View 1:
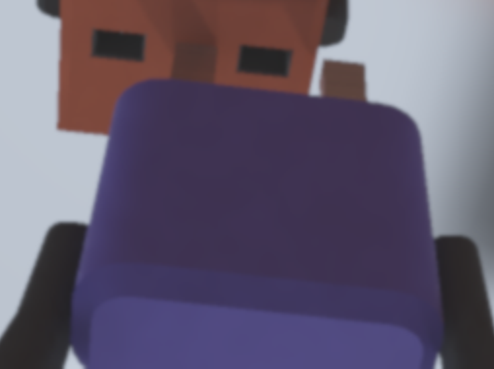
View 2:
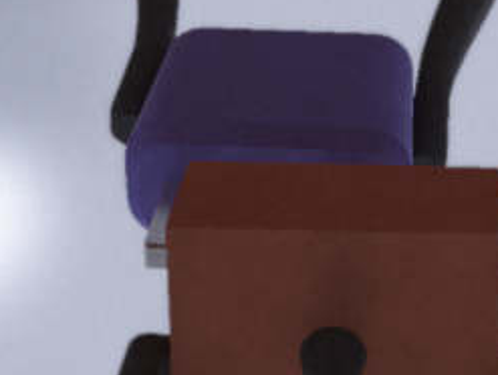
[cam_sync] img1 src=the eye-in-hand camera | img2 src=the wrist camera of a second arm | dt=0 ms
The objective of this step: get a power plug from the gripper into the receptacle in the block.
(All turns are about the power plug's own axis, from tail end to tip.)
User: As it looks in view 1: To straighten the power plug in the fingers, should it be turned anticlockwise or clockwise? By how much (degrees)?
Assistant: Anticlockwise, 6°

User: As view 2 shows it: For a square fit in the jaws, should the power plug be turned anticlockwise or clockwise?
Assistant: Clockwise

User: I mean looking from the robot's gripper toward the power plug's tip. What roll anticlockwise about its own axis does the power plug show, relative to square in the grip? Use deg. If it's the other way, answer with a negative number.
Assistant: -6

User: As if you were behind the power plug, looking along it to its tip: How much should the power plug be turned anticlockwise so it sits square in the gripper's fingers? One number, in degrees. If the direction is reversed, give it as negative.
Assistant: 6
